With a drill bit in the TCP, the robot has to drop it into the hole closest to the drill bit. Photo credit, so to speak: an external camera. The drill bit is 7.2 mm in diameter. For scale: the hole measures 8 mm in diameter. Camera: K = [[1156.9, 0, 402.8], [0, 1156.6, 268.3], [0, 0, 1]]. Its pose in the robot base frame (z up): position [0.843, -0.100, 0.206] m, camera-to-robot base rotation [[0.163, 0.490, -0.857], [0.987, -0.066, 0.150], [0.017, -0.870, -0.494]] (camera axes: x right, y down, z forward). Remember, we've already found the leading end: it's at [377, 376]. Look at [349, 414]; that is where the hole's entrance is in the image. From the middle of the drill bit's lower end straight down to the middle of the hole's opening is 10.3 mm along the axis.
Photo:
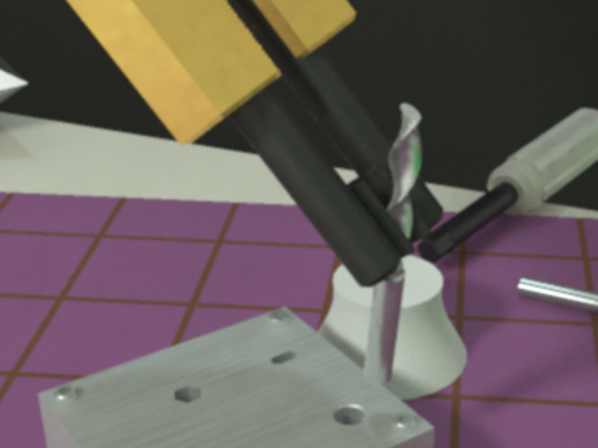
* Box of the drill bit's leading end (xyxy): [366, 368, 388, 384]
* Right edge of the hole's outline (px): [364, 414]
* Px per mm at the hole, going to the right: 3.9
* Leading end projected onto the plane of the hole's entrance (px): [377, 409]
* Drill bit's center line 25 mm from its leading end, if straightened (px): [378, 293]
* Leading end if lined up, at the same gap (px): [349, 381]
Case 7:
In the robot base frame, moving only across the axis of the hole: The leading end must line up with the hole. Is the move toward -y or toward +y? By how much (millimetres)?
7 mm -y
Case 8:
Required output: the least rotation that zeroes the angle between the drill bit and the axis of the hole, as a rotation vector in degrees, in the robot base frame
[3, -11, 0]
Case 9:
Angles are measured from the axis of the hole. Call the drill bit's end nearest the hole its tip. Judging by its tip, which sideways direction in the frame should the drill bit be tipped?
Right
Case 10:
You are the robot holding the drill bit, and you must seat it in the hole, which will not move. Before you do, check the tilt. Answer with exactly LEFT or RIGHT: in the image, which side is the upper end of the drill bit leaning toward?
RIGHT
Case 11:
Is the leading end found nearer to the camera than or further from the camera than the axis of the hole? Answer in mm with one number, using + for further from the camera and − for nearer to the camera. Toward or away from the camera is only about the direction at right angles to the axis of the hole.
2
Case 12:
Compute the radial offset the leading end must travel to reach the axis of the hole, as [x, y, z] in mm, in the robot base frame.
[1.4, -7.4, 0.0]
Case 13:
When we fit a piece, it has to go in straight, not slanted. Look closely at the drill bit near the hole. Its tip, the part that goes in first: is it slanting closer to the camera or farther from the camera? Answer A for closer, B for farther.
B
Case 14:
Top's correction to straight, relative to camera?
11° away from the camera.
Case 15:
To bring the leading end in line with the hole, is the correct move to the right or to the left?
Left
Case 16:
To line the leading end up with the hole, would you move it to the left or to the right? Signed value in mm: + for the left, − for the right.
7
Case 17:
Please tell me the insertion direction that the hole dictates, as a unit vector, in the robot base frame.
[0.00, 0.00, -1.00]
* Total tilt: 12 degrees
